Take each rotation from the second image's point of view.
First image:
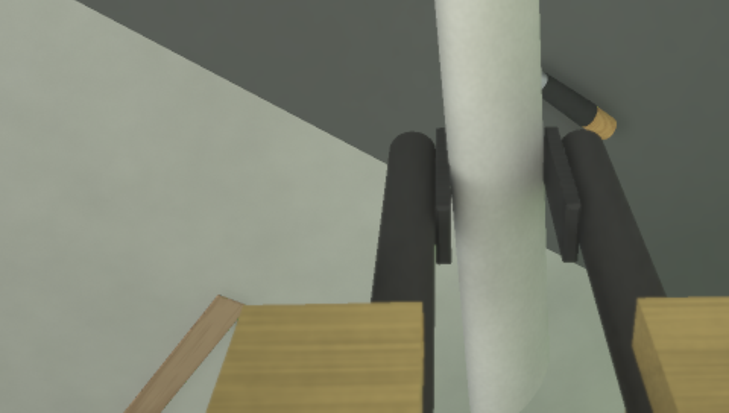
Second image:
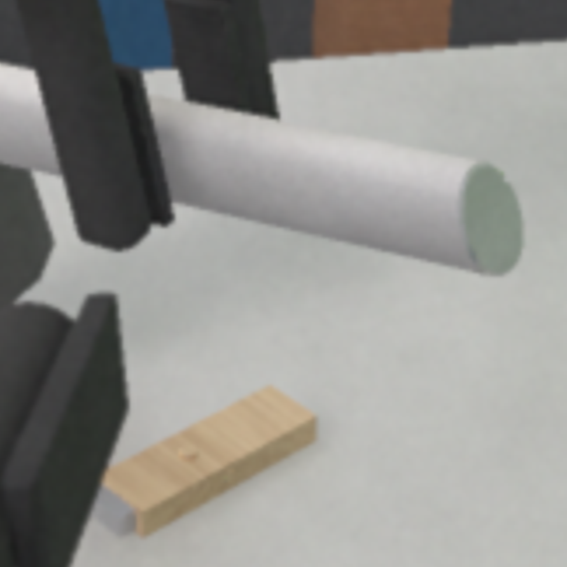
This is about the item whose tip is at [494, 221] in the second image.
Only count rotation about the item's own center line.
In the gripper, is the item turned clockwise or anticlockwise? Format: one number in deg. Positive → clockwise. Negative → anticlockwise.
-32
